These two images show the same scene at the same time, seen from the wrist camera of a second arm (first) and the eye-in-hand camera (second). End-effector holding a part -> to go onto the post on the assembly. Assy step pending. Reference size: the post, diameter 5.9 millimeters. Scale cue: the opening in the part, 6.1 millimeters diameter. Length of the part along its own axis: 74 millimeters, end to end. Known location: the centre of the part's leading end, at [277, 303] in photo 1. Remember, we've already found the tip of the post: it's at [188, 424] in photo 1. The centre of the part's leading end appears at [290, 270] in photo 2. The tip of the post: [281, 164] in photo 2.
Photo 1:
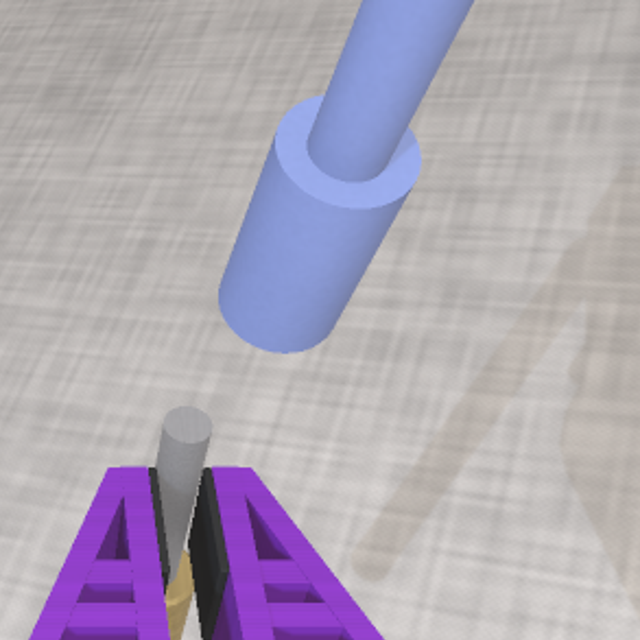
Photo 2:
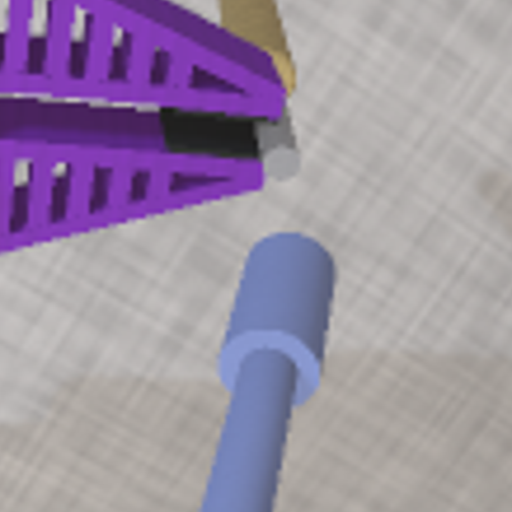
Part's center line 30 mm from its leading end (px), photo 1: [373, 93]
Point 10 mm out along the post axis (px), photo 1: [200, 366]
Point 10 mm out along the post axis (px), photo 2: [288, 196]
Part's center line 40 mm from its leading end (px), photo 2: [248, 460]
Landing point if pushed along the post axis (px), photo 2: [278, 204]
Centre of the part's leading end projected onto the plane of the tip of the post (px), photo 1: [245, 417]
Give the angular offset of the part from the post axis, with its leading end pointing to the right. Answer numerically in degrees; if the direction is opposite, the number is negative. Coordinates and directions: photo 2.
12
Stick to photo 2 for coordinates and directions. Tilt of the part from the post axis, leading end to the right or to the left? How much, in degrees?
Right, 12°
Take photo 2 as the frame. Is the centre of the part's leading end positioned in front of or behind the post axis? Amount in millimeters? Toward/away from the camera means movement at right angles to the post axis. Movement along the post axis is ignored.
Behind, 6.9 mm
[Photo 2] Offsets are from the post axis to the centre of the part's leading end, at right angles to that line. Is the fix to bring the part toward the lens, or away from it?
Toward the lens, 6.9 mm.
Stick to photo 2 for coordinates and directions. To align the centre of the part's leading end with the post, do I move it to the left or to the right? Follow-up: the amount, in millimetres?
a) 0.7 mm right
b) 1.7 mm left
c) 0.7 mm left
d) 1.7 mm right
d
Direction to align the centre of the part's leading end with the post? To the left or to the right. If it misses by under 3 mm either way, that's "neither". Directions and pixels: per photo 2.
neither
